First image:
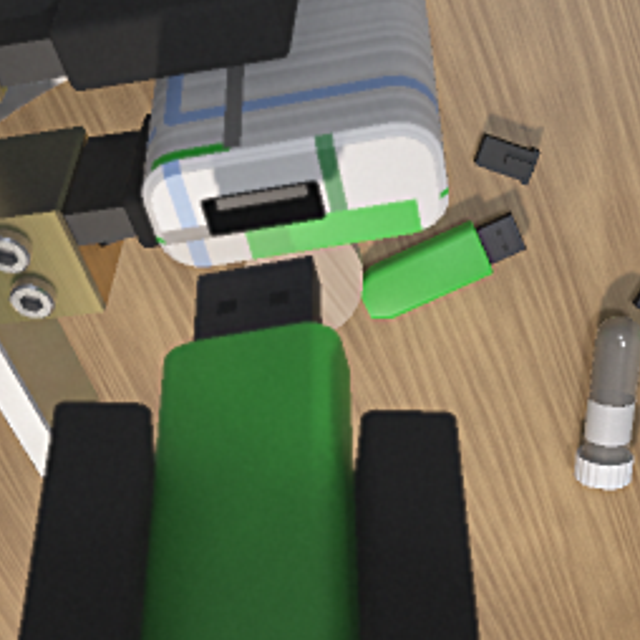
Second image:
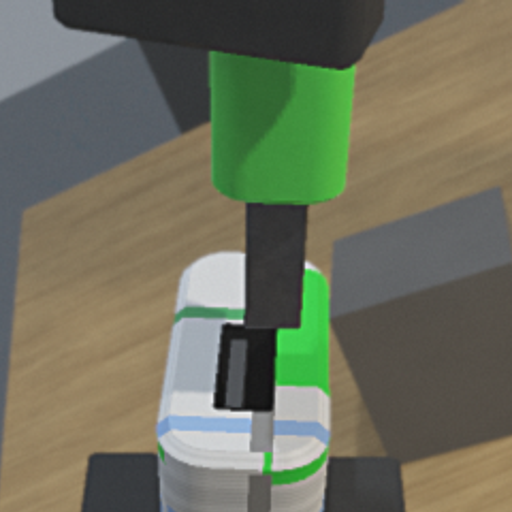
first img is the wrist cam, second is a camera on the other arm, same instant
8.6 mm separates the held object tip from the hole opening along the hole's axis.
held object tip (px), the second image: (273, 287)

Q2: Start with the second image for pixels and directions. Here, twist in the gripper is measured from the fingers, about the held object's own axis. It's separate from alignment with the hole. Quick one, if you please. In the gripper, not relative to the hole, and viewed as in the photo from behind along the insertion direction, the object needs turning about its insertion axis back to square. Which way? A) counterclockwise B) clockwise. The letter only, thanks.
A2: B

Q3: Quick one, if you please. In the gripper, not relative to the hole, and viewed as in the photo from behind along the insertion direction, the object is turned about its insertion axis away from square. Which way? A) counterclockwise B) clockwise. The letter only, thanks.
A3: A

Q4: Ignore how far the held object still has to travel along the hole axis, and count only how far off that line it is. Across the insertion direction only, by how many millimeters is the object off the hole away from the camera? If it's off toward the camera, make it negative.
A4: -1 mm
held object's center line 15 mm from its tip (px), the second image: (279, 110)
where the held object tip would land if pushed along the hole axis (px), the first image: (261, 225)
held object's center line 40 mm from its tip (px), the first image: (251, 608)
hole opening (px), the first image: (263, 209)
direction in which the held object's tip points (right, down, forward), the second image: [-0.04, 0.71, 0.70]

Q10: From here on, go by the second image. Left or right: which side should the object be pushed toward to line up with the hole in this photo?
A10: left

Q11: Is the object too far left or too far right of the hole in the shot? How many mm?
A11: Right, 2 mm
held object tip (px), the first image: (259, 280)
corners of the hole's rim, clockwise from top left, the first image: (198, 199), (318, 179), (327, 218), (211, 237)

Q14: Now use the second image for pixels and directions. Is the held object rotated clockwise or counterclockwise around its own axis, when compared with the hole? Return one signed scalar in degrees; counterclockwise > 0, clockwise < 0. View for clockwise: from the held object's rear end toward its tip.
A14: 1
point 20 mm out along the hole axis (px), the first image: (260, 344)
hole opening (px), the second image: (246, 365)
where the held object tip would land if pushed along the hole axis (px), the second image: (269, 371)

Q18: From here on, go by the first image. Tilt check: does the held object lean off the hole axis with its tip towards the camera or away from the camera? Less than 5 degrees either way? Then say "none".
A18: none
